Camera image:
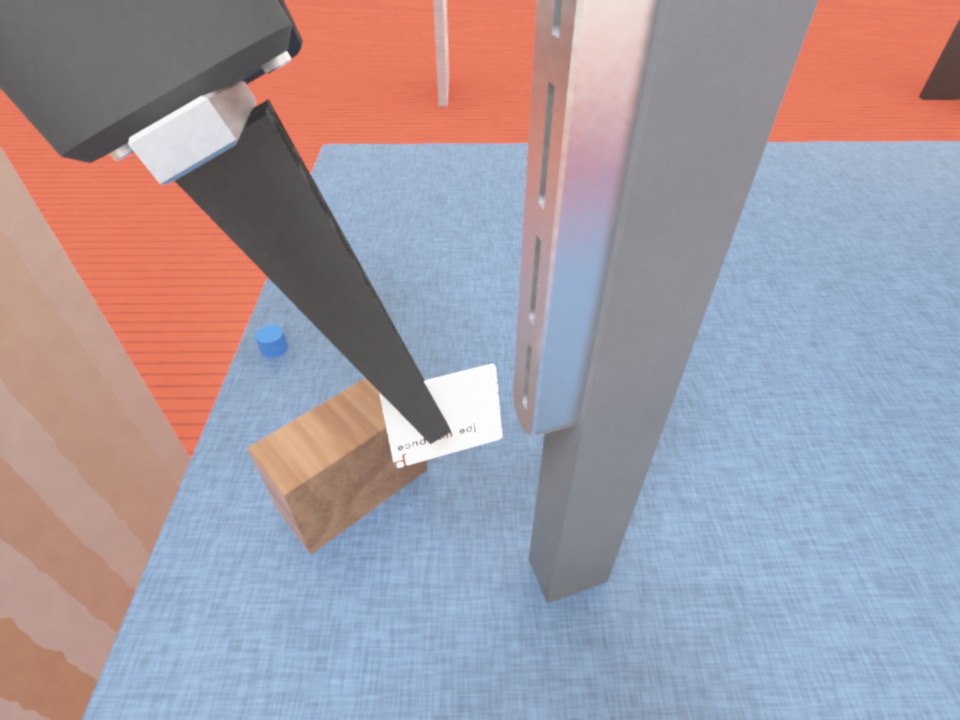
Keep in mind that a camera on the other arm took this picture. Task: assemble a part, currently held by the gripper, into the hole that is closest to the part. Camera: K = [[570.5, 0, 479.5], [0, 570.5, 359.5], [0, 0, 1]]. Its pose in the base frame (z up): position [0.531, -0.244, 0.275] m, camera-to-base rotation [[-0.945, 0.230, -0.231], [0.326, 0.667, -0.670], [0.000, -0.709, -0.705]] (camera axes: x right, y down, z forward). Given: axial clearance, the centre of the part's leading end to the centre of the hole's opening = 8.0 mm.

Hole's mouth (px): [526, 377]
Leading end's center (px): [498, 402]
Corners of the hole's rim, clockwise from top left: [527, 341], [531, 348], [526, 409], [522, 402]
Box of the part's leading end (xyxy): [493, 363, 502, 438]
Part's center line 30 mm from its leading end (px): [394, 429]
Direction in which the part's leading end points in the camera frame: [0.94, -0.23, 0.24]
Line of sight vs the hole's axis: 72 deg
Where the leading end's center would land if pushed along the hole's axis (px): [523, 395]
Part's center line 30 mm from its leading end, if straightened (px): [394, 429]
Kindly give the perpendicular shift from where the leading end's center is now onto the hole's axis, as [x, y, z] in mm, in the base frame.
[0.0, 0.9, 8.5]
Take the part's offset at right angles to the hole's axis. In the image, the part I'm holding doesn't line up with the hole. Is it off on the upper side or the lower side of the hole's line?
lower
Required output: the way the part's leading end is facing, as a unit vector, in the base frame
[-1.00, -0.01, -0.01]
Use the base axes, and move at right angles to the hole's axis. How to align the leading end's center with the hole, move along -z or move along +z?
+z
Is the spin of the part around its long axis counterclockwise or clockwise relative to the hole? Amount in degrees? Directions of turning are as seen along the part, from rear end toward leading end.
Counterclockwise, 17 deg
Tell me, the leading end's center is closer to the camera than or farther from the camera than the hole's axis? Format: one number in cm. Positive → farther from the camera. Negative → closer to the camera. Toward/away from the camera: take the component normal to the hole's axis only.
0.7
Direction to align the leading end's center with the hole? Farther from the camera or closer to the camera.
Closer
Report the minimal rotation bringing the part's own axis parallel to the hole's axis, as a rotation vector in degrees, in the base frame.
[0, 0, 0]
